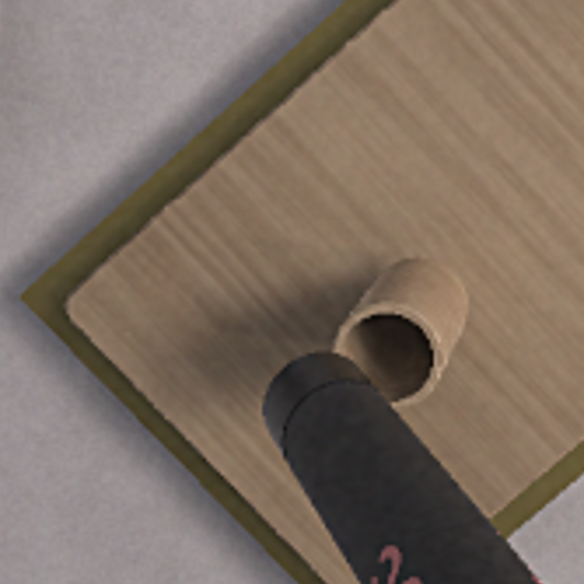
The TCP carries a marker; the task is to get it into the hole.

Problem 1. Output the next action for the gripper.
Tilt the marker's rear end 29° left and 2° toward the top of the picture, pivoting on its leading end. Shift the marker 3 mm right and 5 mm toward the bottom of the picture. Then guide it straight in.
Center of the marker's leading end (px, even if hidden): x=314, y=399
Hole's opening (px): x=387, y=357
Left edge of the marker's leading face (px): x=268, y=408
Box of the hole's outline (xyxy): [341, 313, 433, 401]
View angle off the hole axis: 22°
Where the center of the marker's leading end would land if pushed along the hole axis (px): x=367, y=324
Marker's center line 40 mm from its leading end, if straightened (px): x=213, y=543
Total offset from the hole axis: 6 mm
